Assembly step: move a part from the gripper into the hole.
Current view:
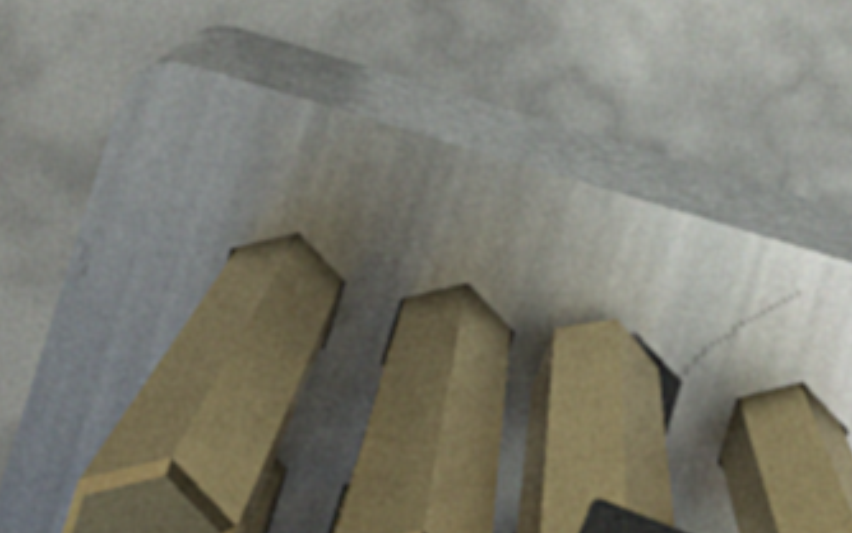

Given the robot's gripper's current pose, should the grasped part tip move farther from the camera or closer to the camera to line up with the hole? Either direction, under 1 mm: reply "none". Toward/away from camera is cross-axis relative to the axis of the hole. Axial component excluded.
Farther
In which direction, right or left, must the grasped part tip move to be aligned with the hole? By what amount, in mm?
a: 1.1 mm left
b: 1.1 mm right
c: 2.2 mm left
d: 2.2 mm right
b
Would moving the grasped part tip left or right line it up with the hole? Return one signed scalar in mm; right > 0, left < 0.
1.1
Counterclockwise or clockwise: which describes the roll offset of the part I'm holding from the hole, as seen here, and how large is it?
Clockwise, 5°.
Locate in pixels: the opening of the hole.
(615, 397)
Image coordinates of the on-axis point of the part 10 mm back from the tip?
(594, 459)
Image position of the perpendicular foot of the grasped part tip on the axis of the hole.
(616, 399)
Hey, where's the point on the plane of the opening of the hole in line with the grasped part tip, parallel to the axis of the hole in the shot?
(594, 373)
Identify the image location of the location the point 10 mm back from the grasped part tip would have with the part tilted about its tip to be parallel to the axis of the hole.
(599, 459)
